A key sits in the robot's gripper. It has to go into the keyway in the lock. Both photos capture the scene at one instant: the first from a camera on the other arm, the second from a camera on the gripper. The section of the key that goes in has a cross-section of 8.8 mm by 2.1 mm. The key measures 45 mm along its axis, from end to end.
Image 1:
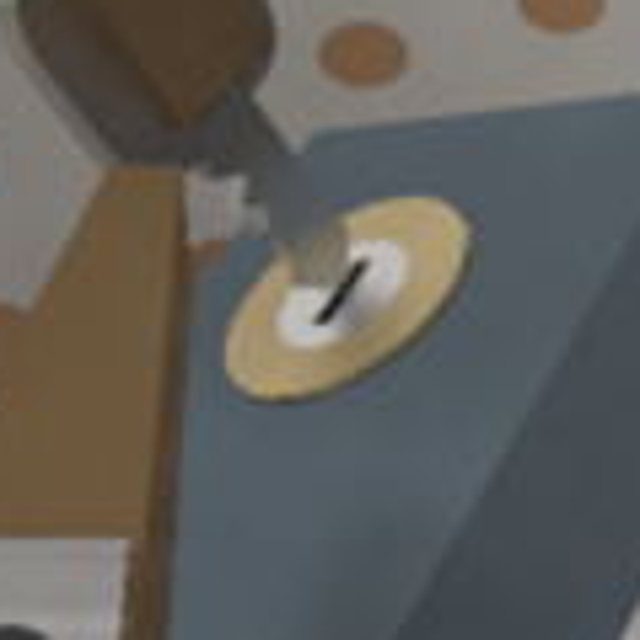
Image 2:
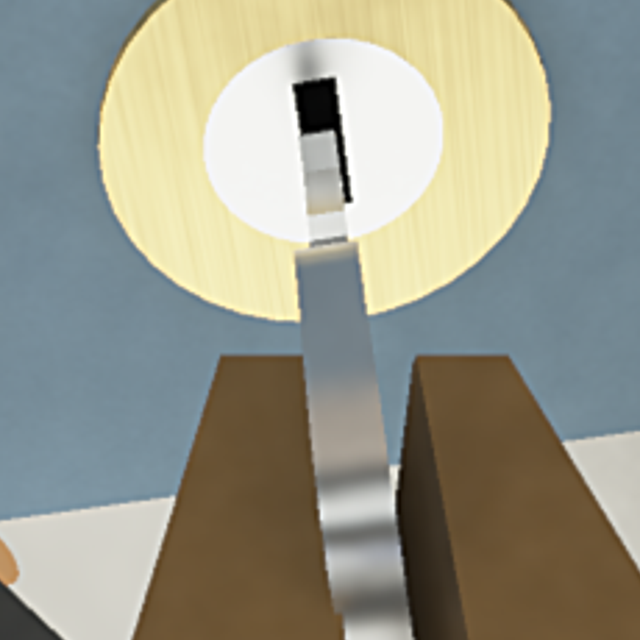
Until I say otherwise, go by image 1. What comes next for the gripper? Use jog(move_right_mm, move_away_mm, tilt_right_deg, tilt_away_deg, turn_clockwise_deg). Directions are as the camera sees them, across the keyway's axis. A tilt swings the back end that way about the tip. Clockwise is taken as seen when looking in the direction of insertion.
jog(-0.1, 0.3, 0, 0, 0)

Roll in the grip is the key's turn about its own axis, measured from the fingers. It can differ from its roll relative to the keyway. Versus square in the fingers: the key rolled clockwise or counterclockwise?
counterclockwise
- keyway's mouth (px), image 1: (341, 292)
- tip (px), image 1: (335, 282)
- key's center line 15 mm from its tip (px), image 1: (253, 171)
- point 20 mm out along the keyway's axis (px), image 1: (231, 144)
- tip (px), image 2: (320, 158)
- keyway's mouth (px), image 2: (323, 144)
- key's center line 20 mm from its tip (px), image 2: (345, 367)
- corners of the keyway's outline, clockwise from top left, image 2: (291, 83), (336, 75), (353, 202), (310, 209)
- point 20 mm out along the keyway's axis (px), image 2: (348, 349)
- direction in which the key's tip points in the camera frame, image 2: [0.00, -0.71, 0.71]
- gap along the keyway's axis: 1.6 mm
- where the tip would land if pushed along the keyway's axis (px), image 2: (318, 144)
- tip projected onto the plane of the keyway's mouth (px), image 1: (343, 293)

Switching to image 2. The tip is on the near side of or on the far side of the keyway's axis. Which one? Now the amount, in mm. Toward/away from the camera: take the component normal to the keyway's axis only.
0.1 mm to the near side

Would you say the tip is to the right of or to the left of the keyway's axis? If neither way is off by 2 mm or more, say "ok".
ok
